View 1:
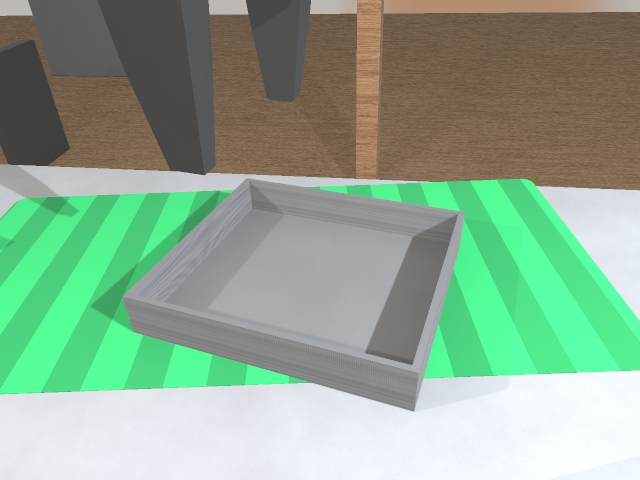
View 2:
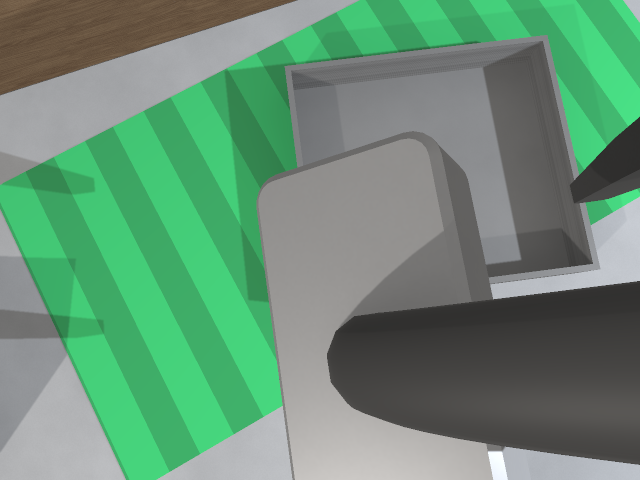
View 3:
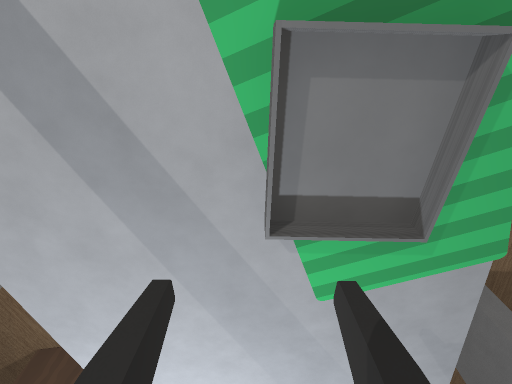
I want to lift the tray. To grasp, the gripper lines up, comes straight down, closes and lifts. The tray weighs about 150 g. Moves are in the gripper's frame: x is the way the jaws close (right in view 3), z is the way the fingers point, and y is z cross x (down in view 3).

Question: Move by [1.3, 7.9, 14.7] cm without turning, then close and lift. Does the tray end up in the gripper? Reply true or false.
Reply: false

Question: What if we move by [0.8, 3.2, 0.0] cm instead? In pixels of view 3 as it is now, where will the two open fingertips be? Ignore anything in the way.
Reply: [199, 334] and [340, 335]

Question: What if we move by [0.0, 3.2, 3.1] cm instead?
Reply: [196, 283] and [312, 284]

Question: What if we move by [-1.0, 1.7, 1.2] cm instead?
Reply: [165, 292] and [303, 293]

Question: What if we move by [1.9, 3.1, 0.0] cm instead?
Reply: [221, 333] and [363, 334]
